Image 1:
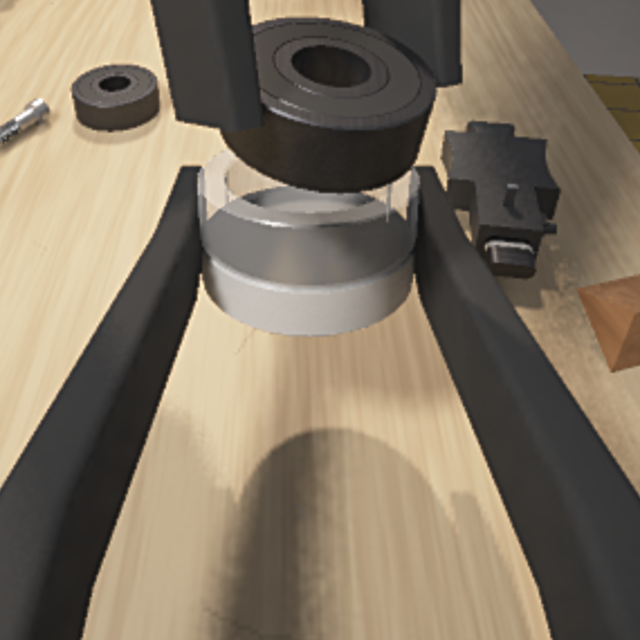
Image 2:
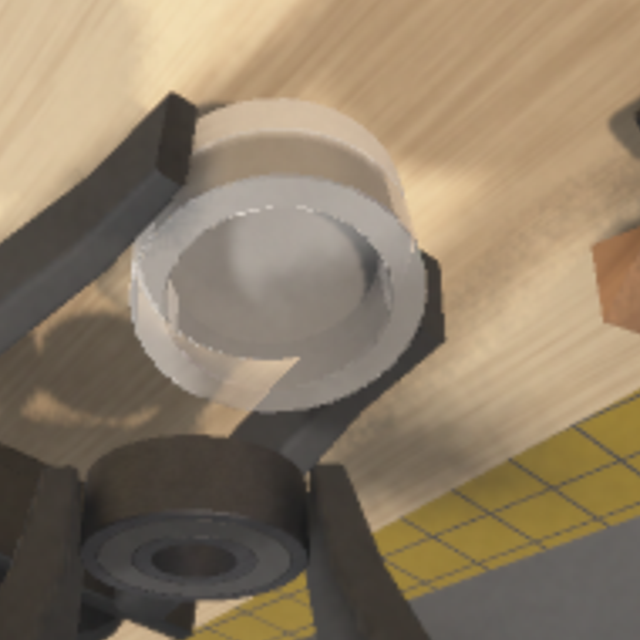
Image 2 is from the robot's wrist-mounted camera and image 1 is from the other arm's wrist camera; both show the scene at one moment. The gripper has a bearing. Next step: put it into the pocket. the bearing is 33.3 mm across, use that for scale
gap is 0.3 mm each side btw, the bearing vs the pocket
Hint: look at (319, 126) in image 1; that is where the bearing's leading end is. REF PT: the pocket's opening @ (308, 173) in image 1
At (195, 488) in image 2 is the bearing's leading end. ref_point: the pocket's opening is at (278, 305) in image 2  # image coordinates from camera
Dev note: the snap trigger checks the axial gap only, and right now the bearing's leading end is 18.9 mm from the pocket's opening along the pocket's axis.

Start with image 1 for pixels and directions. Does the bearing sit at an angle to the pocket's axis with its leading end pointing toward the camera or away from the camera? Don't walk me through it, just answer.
away

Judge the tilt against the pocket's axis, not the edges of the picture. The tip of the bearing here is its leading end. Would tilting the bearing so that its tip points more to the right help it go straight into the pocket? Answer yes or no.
yes

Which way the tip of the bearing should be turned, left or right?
It should be turned to the right.

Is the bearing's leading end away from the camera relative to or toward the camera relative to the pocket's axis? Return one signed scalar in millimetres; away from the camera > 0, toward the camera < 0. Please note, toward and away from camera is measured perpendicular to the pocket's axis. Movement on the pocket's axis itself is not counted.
-23.6

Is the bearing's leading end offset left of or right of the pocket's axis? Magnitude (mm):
right, 1.9 mm

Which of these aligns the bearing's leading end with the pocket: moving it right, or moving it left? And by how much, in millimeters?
left, 1.9 mm
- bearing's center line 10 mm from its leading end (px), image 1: (329, 74)
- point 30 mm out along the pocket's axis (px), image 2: (292, 445)
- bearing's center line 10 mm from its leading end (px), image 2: (194, 550)
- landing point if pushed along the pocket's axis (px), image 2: (195, 403)
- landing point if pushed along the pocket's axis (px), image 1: (317, 229)

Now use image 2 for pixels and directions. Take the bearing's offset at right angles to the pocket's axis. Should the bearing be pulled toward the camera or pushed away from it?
pulled

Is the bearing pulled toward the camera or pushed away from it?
pushed
